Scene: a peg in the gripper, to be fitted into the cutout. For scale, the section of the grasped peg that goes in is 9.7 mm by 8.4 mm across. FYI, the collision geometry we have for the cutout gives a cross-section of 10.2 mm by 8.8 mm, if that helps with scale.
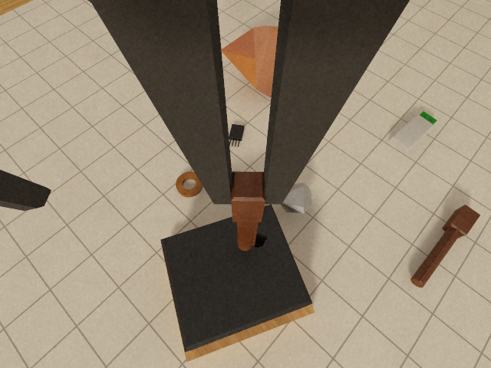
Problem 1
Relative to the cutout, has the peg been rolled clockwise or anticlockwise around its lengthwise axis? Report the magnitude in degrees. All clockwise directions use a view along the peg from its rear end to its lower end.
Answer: 19° clockwise
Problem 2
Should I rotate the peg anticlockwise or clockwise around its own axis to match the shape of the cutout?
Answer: Anticlockwise
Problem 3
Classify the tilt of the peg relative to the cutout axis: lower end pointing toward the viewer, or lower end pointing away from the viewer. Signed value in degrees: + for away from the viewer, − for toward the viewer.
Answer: 0
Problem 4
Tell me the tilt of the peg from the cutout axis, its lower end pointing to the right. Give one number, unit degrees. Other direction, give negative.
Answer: -1
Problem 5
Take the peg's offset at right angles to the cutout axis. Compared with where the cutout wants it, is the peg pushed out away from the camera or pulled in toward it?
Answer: Pulled in
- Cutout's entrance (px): (257, 240)
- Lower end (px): (244, 244)
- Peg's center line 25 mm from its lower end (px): (245, 229)
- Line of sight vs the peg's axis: 16°
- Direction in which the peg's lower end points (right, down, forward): [-0.02, 0.46, 0.89]
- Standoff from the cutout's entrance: 7.4 mm
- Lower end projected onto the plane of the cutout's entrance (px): (244, 247)
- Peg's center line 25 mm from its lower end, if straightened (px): (244, 230)
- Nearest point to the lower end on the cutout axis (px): (258, 236)
